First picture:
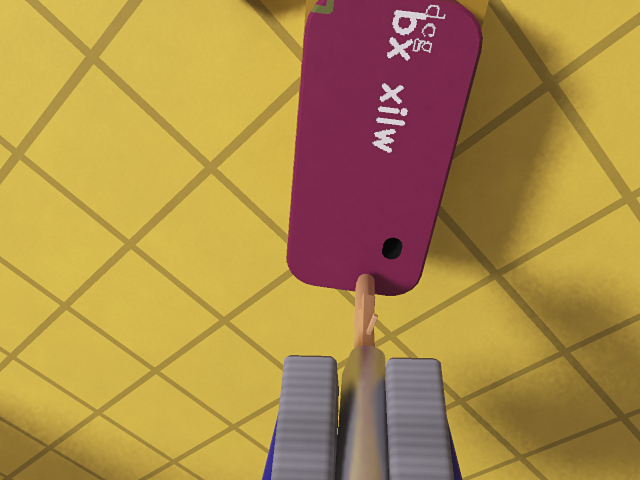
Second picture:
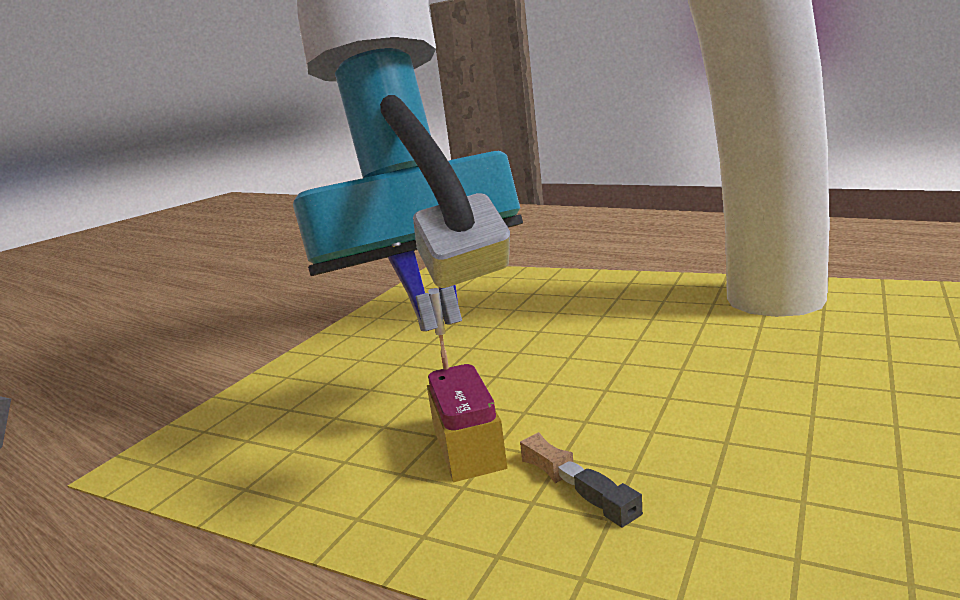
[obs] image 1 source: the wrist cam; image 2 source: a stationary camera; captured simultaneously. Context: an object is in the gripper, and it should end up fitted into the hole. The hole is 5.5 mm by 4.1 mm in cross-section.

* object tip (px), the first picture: (365, 282)
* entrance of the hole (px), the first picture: (392, 248)
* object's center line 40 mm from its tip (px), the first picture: (361, 445)
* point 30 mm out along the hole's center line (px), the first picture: (398, 351)
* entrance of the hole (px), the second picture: (441, 378)
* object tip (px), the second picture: (445, 367)
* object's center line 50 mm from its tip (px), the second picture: (434, 292)
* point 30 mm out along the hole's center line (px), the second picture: (434, 333)
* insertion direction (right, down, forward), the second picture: [0.12, 0.93, 0.34]
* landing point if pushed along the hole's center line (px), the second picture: (446, 370)
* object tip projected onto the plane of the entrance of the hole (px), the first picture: (365, 276)

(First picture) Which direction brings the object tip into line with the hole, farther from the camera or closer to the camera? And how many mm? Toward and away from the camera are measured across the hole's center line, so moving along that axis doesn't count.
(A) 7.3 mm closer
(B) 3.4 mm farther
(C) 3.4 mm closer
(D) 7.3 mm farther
A

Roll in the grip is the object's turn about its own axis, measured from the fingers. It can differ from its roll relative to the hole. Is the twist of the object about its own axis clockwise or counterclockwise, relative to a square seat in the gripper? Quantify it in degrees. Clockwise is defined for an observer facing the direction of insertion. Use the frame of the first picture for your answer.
clockwise, 16°

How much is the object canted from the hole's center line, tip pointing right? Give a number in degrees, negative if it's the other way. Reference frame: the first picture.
0

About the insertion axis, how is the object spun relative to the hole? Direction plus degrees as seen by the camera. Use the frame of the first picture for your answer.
CW 8°

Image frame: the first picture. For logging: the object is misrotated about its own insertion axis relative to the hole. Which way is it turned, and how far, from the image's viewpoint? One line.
clockwise 8 degrees

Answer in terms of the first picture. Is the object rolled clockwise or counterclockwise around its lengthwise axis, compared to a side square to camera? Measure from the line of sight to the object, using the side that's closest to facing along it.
clockwise

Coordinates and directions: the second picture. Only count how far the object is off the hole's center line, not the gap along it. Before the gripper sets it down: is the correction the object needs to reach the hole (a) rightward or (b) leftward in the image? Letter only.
b

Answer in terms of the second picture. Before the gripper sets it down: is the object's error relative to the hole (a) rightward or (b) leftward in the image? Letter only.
a
